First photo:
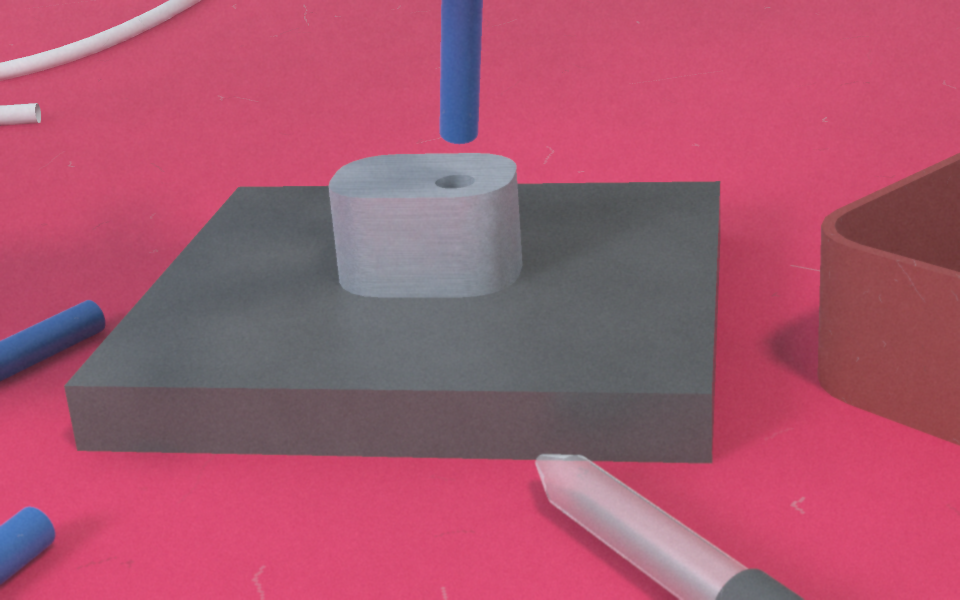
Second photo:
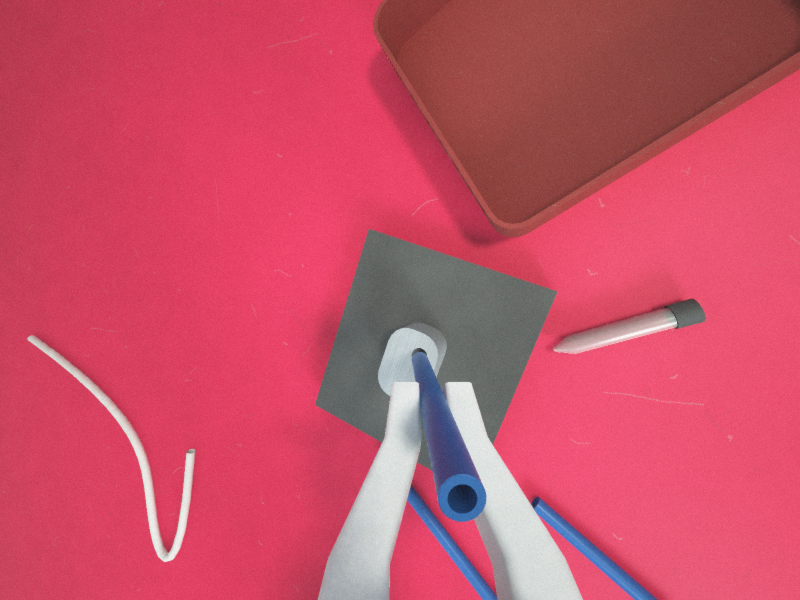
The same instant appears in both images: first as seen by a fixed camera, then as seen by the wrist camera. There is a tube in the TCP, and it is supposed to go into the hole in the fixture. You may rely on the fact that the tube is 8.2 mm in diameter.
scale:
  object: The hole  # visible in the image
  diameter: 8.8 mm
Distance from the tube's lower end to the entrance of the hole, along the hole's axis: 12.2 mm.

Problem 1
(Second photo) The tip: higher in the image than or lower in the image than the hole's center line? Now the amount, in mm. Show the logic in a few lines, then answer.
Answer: Tip at [419, 360], hole at [419, 356]
Gap along the axis ≈ 12.2 mm
Pushed straight in, it lands at [426, 354]
Its miss has a component of 2.0 px toward the top of the picture
Scale that way ≈ 1.85 px/mm
Offset = 2.0 / 1.85 = 1.1 mm
So: 1.1 mm higher
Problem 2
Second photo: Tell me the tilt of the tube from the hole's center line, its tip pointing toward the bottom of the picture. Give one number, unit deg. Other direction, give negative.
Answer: 2
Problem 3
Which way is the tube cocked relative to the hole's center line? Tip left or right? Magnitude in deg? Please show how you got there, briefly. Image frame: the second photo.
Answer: Tip at [419, 360]
50 mm back along its center line: [429, 392]
If it were straight, that would be at [380, 393]
The difference has a component of 47.2 px right
At about 2.76 px/mm, that's 47.2 / 2.76 = 17.1 mm
Its tail end leans asin(17.1 / 50) = 20° that way, so its tip points left
So: 20 degrees left
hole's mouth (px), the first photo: [455, 181]
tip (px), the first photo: [458, 132]
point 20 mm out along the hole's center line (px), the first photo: [448, 92]
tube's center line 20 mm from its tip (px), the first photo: [460, 52]
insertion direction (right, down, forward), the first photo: [0.07, 0.91, 0.40]
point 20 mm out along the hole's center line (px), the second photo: [407, 365]
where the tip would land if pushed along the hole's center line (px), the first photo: [463, 186]
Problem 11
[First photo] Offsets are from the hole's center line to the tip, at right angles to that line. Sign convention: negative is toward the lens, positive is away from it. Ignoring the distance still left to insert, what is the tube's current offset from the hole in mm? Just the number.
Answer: -3.6
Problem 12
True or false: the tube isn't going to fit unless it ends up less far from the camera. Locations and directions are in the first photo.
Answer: False
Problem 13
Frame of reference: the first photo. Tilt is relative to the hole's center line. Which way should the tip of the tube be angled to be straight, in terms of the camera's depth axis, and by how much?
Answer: Toward the camera, 20°
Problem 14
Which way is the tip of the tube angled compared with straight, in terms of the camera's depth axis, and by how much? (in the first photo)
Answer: Away from the camera, 20°
